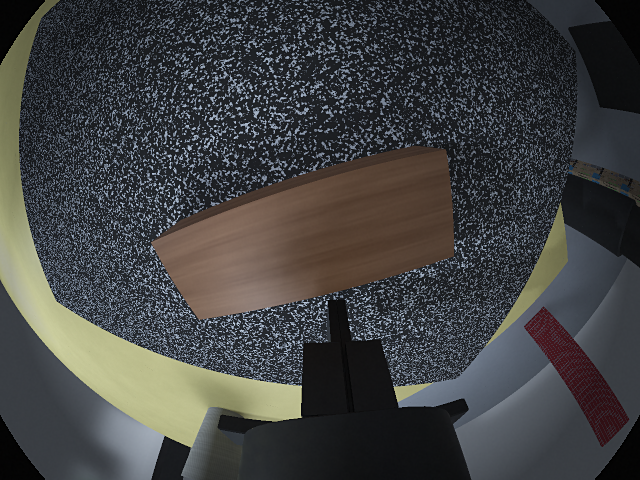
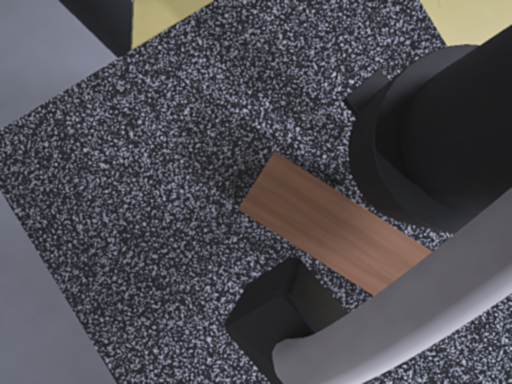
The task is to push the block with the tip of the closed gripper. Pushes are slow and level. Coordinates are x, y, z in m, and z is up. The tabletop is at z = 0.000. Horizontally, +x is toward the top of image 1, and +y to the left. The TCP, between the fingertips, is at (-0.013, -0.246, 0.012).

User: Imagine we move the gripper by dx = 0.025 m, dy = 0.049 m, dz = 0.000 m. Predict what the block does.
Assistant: It slides, and turns clockwise by about 20° (seen from above).

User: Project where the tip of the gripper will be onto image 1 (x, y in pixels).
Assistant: (237, 277)

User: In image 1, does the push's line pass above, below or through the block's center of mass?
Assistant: Below it

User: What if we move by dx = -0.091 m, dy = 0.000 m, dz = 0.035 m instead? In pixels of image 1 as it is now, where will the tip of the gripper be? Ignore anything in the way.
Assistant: (332, 430)
